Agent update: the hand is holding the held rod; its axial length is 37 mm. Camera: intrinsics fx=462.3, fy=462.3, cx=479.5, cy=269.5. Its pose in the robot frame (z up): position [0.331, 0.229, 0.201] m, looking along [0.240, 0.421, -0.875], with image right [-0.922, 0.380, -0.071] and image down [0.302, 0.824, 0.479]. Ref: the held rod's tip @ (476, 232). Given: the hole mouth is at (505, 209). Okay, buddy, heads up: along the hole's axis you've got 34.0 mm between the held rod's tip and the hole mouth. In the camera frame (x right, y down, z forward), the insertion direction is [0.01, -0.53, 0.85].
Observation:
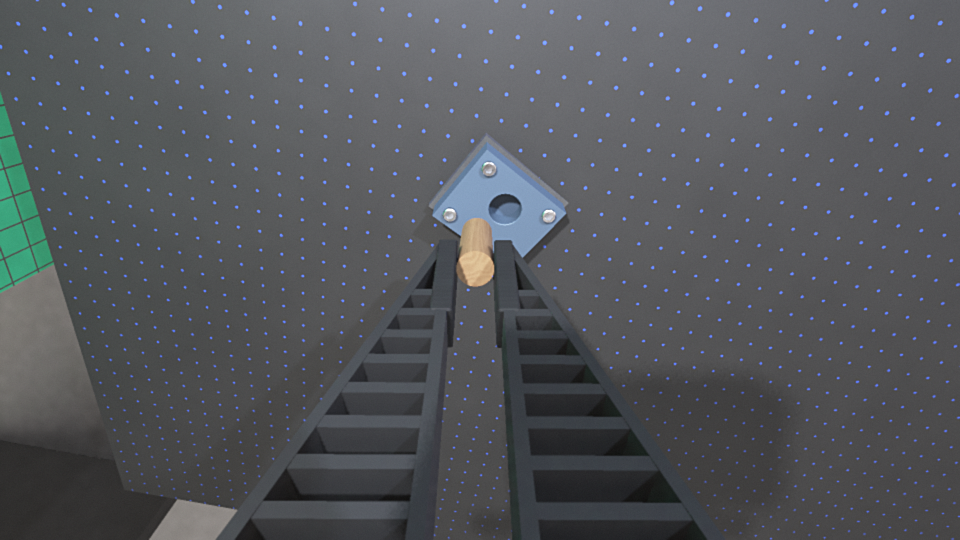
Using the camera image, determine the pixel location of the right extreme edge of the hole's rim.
(521, 209)
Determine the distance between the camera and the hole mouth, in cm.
20.2 cm
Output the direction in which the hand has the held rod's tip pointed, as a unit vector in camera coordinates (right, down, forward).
[0.01, -0.36, 0.93]
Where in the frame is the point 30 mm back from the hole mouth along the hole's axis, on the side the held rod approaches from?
(508, 242)
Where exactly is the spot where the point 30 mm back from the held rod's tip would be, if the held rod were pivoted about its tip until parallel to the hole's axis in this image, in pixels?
(475, 277)
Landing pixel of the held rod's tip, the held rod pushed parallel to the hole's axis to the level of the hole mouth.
(477, 195)
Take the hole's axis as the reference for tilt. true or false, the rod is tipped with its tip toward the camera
false
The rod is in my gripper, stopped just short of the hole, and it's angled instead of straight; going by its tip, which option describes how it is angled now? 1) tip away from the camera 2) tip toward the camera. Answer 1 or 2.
1
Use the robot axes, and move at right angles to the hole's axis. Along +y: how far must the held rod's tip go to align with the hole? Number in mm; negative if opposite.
10.4
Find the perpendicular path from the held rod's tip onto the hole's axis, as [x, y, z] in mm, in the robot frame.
[-8.4, 10.4, -1.1]
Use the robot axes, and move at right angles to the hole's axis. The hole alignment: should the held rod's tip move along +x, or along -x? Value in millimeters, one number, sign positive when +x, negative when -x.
-8.4
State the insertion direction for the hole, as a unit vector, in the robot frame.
[0.04, -0.07, -1.00]
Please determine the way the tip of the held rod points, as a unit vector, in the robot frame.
[0.11, 0.10, -0.99]
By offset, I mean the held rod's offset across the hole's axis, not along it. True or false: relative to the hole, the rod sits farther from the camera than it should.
False
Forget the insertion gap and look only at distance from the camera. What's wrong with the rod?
Too close to the camera.
